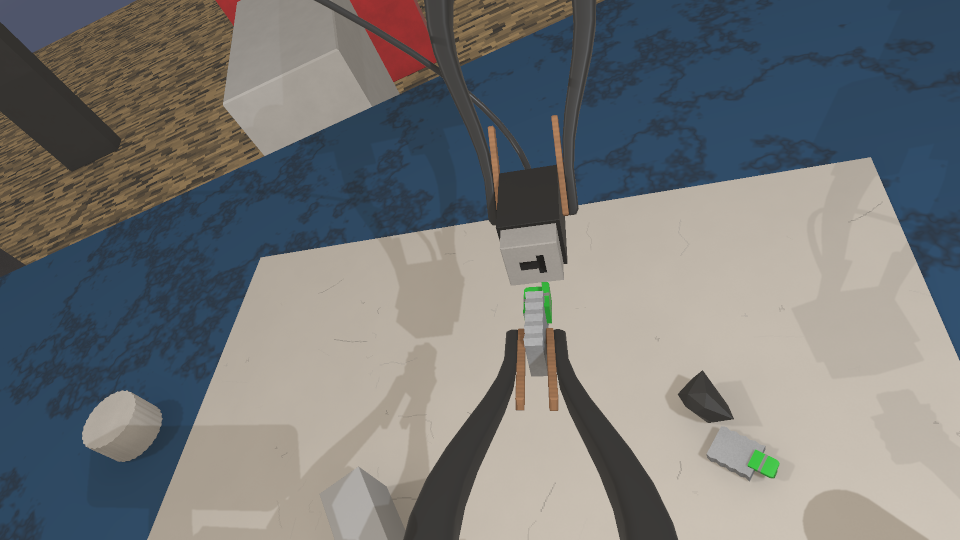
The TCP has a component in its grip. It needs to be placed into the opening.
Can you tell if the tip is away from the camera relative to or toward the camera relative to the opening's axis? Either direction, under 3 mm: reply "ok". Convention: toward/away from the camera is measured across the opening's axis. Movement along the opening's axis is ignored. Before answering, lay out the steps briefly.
Tip at [537, 289], opening at [532, 265]
Gap along the axis ≈ 10.8 mm
Pushed straight in, it lands at [537, 267]
Its miss has a component of 2.1 px away from the camera
Scale that way ≈ 1.94 px/mm
Offset = 2.1 / 1.94 = 1.1 mm
Answer: ok

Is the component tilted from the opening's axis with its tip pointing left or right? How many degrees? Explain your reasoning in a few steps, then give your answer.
Tip at [537, 289]
20 mm back along its center line: [536, 336]
If it were straight, that would be at [537, 336]
The difference has a component of 1.0 px left
At about 3.12 px/mm, that's 1.0 / 3.12 = 0.3 mm
Its tail end leans asin(0.3 / 20) = 1° that way, so its tip points right
Answer: Right, 1 degree

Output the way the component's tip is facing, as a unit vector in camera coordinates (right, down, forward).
[0.08, -0.72, 0.69]

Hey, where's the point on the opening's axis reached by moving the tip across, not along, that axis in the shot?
[532, 287]

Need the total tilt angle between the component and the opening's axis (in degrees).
1 degree

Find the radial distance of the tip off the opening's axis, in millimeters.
2.0 mm
